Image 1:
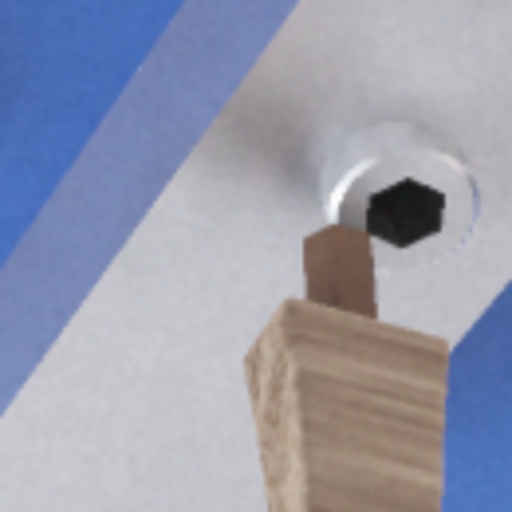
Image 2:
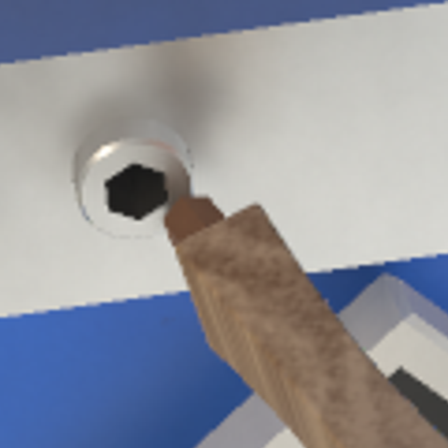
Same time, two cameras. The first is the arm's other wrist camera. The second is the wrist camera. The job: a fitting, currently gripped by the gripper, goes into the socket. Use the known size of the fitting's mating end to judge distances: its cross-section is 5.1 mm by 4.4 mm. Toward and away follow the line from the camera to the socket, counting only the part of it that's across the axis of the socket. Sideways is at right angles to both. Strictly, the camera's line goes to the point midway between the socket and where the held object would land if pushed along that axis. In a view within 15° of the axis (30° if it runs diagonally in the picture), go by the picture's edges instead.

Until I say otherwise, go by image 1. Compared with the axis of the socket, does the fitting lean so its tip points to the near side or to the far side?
near side

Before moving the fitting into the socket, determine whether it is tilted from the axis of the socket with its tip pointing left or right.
right

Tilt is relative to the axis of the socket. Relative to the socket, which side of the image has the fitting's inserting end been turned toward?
Right

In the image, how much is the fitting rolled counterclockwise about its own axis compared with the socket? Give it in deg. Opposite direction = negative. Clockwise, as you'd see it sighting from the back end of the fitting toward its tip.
12.0

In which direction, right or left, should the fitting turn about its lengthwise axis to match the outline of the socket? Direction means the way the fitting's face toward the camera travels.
right
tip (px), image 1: (338, 246)
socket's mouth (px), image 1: (405, 213)
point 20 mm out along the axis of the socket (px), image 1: (478, 404)
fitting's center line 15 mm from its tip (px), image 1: (349, 427)
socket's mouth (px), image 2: (136, 191)
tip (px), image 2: (188, 218)
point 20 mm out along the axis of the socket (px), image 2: (171, 346)
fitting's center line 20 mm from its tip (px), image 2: (298, 355)
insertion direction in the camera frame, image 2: [-0.08, -0.39, 0.92]
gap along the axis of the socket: 1 mm
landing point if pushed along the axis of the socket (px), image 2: (187, 213)
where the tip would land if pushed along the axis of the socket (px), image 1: (336, 240)
